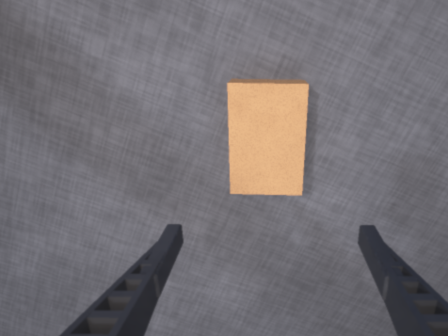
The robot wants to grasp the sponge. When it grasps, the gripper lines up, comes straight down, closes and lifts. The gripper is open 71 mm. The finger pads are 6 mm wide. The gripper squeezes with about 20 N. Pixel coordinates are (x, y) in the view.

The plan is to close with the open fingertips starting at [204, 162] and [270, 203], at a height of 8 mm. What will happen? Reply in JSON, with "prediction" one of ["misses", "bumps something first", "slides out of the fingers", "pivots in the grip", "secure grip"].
{"prediction": "slides out of the fingers"}
